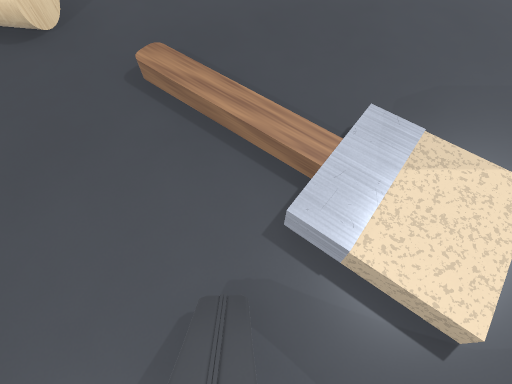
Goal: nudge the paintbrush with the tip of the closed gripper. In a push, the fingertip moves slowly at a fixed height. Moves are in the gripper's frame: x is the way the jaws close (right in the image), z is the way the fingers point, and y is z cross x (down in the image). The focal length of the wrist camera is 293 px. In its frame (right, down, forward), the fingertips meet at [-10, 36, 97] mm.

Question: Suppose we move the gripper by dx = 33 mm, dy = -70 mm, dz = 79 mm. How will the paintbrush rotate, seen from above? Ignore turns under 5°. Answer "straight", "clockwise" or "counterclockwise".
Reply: clockwise
